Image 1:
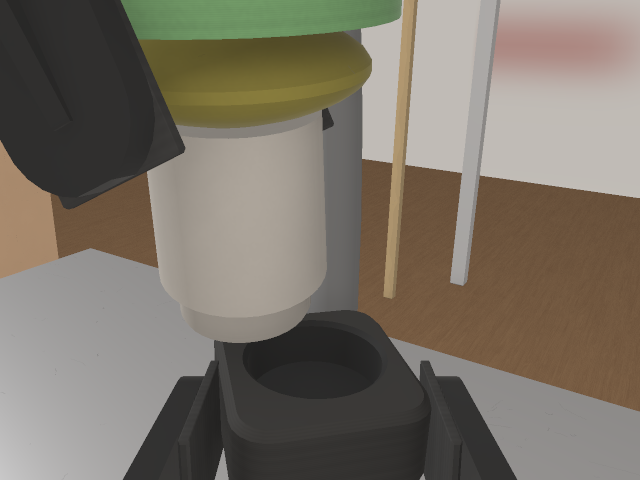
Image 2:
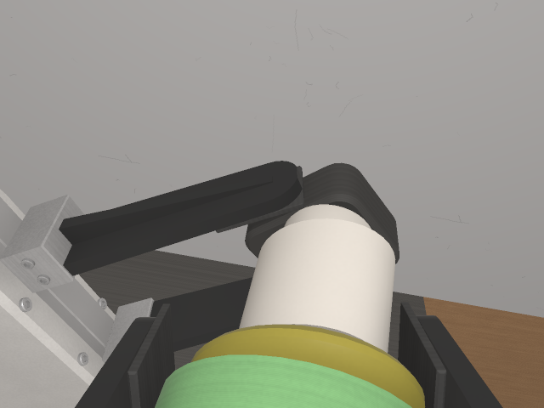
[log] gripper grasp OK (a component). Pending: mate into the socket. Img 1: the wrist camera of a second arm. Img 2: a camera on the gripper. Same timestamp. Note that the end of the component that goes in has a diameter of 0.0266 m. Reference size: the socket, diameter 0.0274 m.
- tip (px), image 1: (246, 306)
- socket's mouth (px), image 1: (315, 355)
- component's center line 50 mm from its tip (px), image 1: (228, 56)
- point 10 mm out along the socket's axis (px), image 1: (316, 311)
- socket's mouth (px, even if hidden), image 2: (326, 252)
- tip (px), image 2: (329, 237)
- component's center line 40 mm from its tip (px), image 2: (306, 361)
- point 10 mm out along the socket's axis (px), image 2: (325, 277)
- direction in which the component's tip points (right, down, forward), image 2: [0.21, -0.66, 0.72]
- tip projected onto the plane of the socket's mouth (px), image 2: (329, 218)
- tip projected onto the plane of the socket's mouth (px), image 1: (247, 339)

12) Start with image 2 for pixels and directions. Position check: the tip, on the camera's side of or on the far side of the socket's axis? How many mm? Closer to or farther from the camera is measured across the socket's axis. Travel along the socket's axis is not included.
camera's side, 15.4 mm

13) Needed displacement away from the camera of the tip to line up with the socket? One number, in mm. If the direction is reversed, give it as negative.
15.4

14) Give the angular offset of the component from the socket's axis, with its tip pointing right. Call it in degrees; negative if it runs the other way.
6

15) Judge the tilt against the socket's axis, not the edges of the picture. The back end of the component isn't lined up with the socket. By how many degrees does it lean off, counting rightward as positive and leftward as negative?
-6°

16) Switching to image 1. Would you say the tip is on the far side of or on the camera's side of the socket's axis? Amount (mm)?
far side, 6.3 mm

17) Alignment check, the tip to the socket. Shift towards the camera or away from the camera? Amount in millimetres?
towards, 6.3 mm

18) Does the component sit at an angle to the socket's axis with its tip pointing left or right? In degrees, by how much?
right, 3°

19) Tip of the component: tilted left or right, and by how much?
Right by 3°

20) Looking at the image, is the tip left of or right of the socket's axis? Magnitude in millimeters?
left, 14.1 mm

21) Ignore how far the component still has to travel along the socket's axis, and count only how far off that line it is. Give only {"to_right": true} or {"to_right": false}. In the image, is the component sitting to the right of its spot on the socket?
{"to_right": false}
